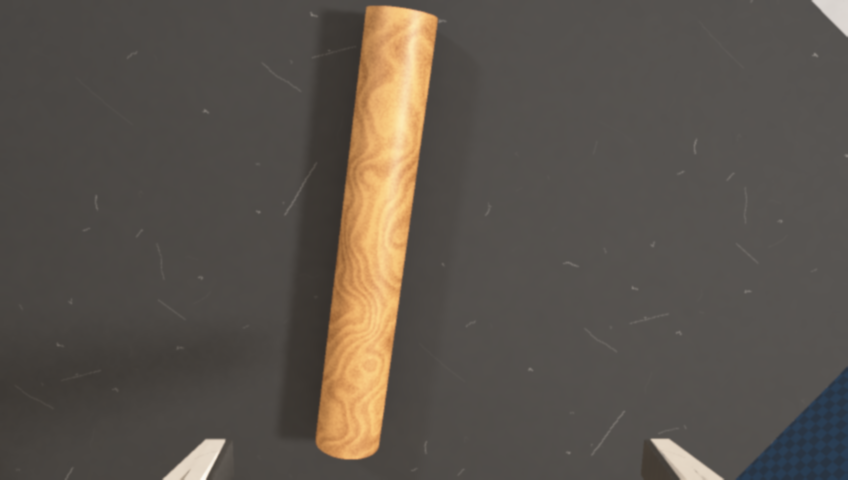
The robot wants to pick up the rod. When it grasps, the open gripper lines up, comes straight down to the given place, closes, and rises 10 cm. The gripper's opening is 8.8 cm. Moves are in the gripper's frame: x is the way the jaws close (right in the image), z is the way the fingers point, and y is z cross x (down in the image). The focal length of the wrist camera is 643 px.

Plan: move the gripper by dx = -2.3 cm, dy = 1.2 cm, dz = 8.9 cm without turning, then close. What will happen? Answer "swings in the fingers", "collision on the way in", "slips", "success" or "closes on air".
slips
